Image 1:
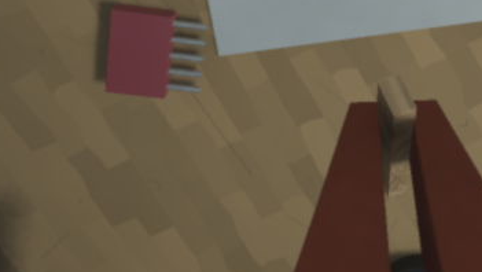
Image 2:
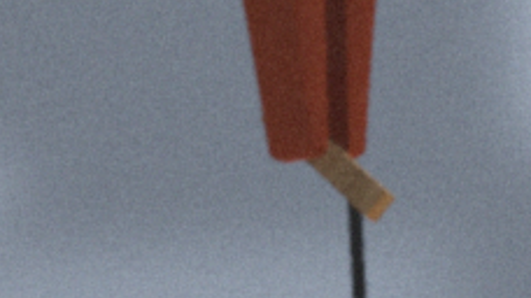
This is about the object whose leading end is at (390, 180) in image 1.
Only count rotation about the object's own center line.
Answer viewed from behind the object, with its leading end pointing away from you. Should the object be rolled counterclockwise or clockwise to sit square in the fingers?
clockwise
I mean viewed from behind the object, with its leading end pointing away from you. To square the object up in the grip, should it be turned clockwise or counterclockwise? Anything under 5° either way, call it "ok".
clockwise
